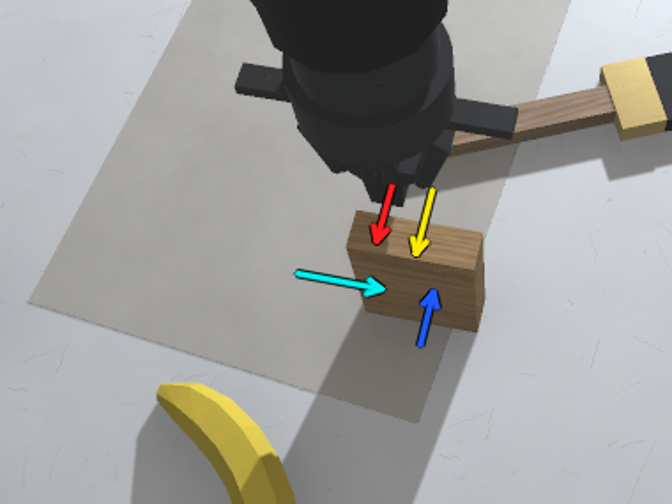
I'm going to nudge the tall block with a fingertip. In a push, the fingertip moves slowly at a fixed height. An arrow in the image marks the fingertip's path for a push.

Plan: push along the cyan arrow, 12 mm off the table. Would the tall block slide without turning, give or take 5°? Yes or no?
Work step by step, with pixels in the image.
The push goes from (297, 273) to (381, 289).
In the image, it goes mostly right.
The center of mass is at (420, 274). Projected to the push's height, it's at (424, 296).
The push's line passes through the center of mass.
Pushing right, through the center of mass, slides it with almost no turn.
Answer: Yes
